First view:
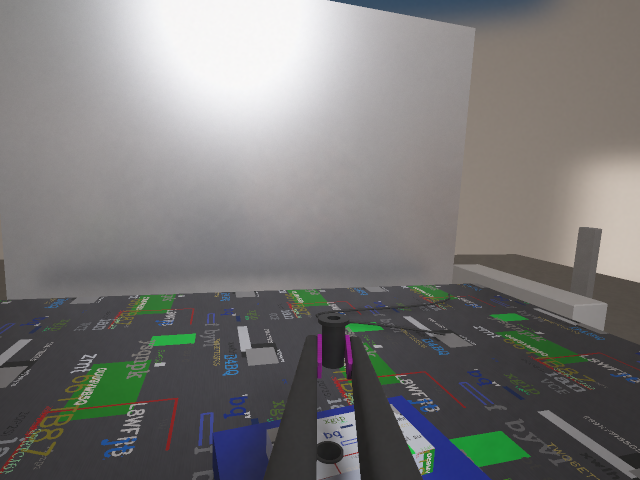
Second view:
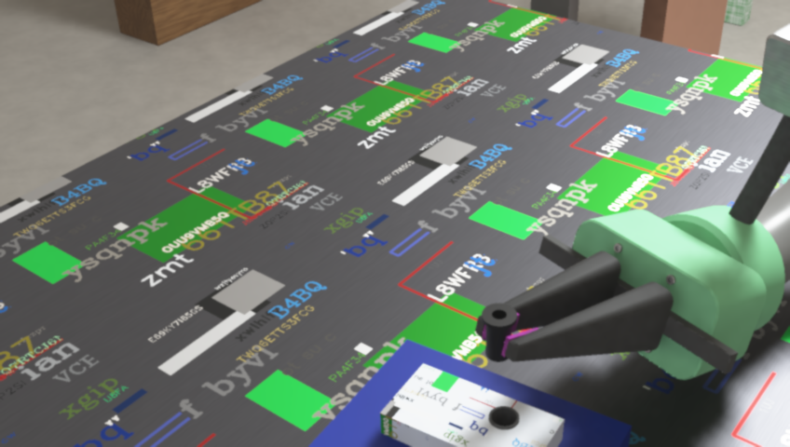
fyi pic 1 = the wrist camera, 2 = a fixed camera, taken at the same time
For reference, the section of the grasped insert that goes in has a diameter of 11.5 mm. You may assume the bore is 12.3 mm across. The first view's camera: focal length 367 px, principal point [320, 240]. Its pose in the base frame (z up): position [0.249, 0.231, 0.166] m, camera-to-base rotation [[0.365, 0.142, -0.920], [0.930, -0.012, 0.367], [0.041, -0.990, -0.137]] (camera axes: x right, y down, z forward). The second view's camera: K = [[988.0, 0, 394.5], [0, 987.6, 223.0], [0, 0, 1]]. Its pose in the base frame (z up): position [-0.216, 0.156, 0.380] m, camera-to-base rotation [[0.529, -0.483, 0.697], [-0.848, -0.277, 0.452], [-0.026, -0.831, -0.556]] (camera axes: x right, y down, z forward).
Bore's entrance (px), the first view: [328, 451]
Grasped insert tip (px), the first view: [332, 363]
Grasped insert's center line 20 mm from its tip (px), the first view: [333, 324]
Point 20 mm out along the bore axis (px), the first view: [330, 413]
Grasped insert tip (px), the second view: [498, 353]
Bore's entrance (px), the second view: [504, 417]
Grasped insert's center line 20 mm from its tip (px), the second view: [499, 320]
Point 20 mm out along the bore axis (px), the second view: [505, 386]
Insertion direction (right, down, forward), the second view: [0.03, 0.83, 0.56]
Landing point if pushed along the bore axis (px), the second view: [495, 421]
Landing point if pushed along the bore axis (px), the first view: [328, 443]

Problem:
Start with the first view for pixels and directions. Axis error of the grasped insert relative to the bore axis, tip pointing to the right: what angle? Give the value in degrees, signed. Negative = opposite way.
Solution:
1

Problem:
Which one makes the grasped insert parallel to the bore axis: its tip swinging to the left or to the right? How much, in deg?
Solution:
Left, 1°

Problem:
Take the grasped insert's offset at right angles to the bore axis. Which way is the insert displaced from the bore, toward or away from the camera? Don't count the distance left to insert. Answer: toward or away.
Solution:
away

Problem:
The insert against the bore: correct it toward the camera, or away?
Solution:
toward the camera
